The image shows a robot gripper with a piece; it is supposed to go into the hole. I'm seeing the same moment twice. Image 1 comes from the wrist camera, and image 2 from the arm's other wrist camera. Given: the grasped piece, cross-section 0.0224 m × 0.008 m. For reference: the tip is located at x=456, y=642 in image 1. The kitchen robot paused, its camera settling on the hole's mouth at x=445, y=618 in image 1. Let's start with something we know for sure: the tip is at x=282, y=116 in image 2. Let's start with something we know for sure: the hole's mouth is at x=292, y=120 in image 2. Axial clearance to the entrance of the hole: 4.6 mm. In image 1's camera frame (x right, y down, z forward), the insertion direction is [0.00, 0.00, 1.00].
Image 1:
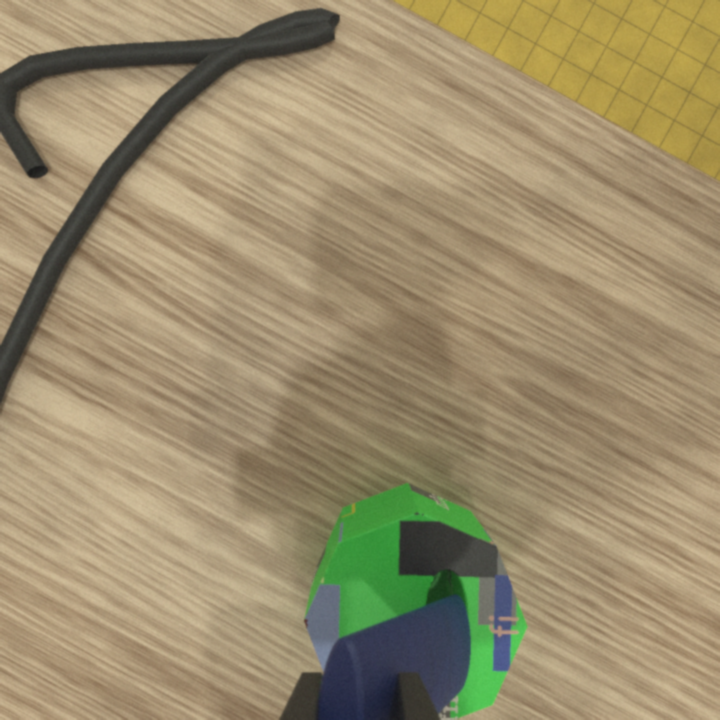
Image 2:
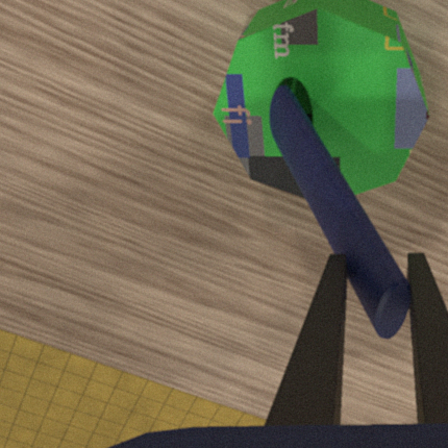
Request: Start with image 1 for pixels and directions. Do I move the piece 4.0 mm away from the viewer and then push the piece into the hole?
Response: No. That move goes the wrong way. Tilt the piece's back end 19° to the right and 27° away from the viewer, pivoting on its tip. Shift the piece 4.0 mm toward the viewer. Then guide it straight in.
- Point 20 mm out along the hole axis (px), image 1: x=461, y=665
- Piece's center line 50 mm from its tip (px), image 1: x=372, y=698
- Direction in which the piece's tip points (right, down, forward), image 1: [0.45, 0.30, 0.84]
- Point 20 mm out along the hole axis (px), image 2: x=282, y=156
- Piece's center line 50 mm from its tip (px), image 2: x=366, y=264
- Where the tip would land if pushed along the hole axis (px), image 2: x=285, y=109
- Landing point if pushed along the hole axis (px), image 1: x=452, y=632
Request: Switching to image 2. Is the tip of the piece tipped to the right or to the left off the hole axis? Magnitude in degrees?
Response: Left, 31°
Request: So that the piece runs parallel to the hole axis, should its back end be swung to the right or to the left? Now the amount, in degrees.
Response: Left, 31°
